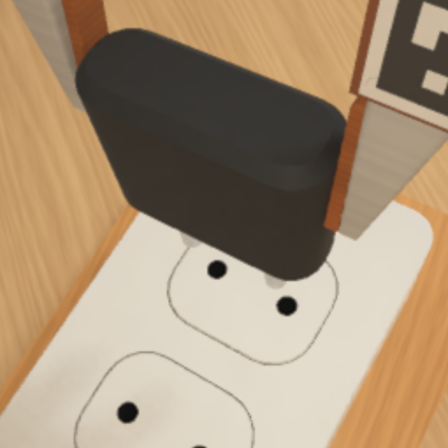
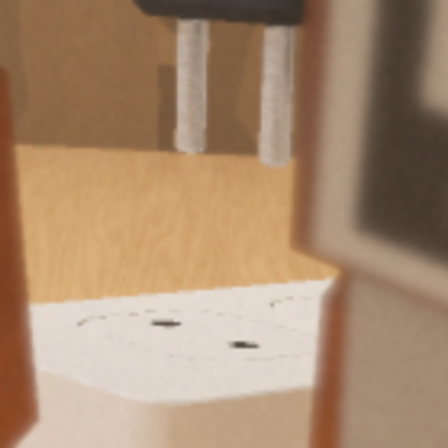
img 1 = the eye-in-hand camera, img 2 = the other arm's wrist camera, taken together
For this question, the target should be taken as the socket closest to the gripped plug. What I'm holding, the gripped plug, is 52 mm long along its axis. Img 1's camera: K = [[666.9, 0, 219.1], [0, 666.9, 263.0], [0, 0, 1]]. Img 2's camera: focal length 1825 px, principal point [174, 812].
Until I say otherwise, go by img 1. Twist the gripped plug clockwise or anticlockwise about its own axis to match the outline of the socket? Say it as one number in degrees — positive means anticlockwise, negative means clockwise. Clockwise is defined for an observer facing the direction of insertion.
-1

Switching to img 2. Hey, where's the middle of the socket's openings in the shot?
[204, 334]

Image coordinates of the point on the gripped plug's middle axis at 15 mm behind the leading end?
[234, 48]

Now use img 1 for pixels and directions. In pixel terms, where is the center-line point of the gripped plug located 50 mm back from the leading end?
[206, 103]

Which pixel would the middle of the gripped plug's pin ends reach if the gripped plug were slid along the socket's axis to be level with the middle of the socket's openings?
[244, 300]

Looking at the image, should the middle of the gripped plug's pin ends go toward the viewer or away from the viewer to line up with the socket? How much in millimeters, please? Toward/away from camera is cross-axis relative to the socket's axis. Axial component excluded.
away, 2.8 mm

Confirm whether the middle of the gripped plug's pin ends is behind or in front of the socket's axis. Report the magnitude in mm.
in front, 2.8 mm

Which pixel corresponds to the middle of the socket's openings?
[251, 287]

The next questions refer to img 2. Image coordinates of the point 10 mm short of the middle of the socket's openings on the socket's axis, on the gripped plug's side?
[207, 266]

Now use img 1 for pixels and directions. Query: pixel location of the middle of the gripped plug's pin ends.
[233, 259]

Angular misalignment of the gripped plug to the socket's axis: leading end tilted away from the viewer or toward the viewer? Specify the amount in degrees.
toward, 1°

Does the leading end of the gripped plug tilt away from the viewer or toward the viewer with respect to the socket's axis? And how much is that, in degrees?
toward, 1°

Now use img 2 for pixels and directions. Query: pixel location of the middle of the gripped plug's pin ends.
[231, 157]

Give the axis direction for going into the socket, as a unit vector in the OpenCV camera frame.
[-0.04, 0.90, 0.43]

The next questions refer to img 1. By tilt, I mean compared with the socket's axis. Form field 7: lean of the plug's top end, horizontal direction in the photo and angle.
Right, 2°

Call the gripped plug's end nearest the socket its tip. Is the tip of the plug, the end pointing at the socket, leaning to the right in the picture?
No

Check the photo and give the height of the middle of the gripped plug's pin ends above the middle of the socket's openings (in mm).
25.5 mm

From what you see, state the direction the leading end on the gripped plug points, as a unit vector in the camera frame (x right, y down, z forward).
[0.09, 0.40, 0.91]

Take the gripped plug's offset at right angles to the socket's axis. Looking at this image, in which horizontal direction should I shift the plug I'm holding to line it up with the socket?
To the right.

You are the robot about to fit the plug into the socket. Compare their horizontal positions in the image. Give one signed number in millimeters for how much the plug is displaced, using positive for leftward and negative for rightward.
+2.4 mm

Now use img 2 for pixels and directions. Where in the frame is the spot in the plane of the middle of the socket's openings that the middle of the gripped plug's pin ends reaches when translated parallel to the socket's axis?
[221, 332]

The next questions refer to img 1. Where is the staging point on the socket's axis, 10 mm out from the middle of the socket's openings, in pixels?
[248, 272]
